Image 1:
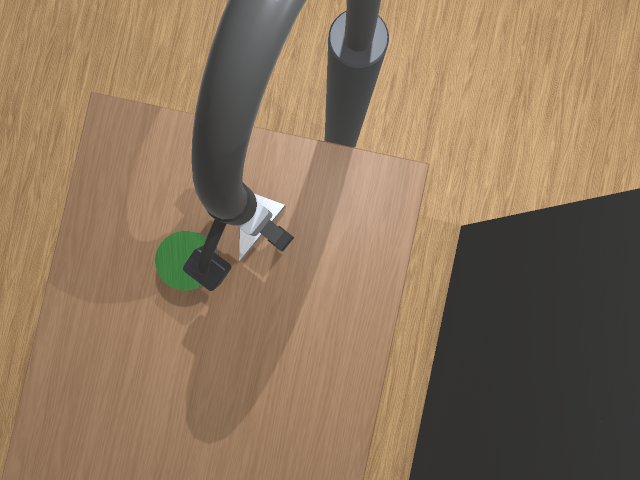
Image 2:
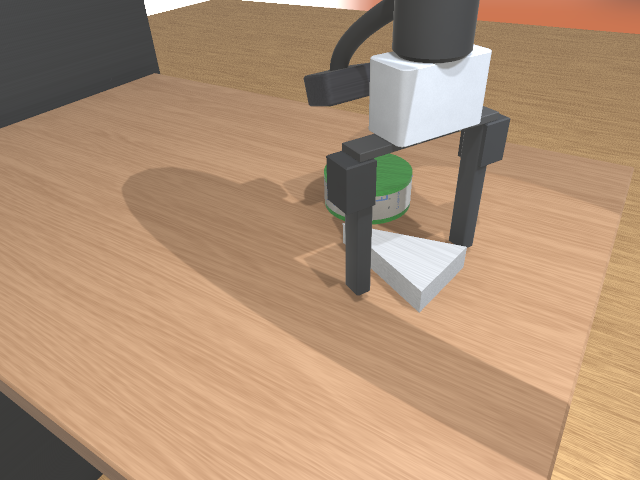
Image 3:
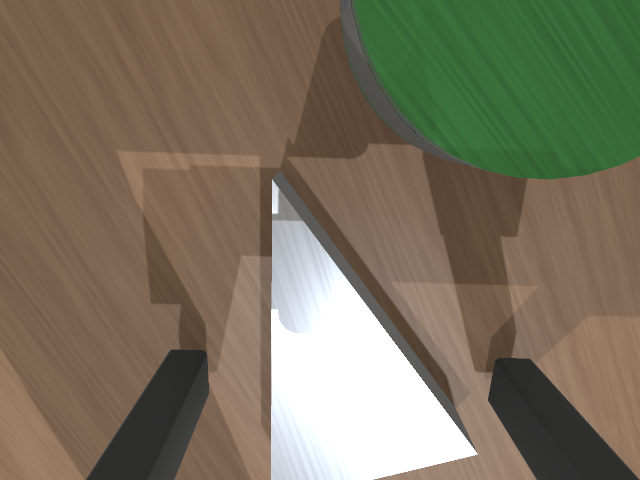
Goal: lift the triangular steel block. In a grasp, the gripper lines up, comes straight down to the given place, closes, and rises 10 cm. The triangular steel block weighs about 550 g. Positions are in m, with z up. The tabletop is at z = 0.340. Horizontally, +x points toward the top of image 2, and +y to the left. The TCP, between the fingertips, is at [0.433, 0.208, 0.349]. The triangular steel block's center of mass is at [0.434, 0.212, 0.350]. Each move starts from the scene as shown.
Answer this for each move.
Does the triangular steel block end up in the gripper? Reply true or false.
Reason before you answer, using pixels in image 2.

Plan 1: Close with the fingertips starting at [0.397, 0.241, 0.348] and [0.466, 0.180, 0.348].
Open fingertips: [374, 295] and [438, 239]
Their height above the table: 0.008 m
Way in: clear.
The fingers overlap it by 0.013 m from their tips.
Width at the pads: 0.051 m
Once gripped, the pads press on it about 20° from head-on.
Weight: about 550 g
Center of mass: [407, 261], 0.002 m horizontally from the middle of where it's gripped
The pads can hold that.
Answer: true

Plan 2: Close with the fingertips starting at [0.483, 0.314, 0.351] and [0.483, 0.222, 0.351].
Open fingertips: [283, 230] and [387, 227]
Their height above the table: 0.011 m
Way in: clear.
The fingers overlap it by 0.010 m from their tips.
They only catch its edge, so the first finger pushes it aside.
Answer: false

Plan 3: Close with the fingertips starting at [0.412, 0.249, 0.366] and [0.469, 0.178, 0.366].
Open fingertips: [362, 265] and [442, 220]
Their height above the table: 0.026 m
Way in: clear.
Between the pads: nothing. They close 0.005 m short of it.
Answer: false

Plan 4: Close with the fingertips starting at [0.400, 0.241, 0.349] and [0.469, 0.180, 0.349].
Open fingertips: [374, 292] and [437, 236]
Their height above the table: 0.009 m
Way in: clear.
The fingers overlap it by 0.012 m from their tips.
Width at the pads: 0.050 m
Once gripped, the pads press on it about 20° from head-on.
Weight: about 550 g
Center of mass: [407, 261], 0.000 m horizontally from the middle of where it's gripped
The pads can hold that.
Answer: true

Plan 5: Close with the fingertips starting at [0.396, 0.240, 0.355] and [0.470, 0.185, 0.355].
Open fingertips: [375, 289] and [432, 230]
Their height above the table: 0.015 m
Way in: clear.
The fingers overlap it by 0.005 m from their tips.
Width at the pads: 0.049 m
Once gripped, the pads press on it about 20° from head-on.
Weight: about 550 g
Center of mass: [407, 261], 0.001 m horizontally from the middle of where it's gripped
The pads can hold that.
Answer: true
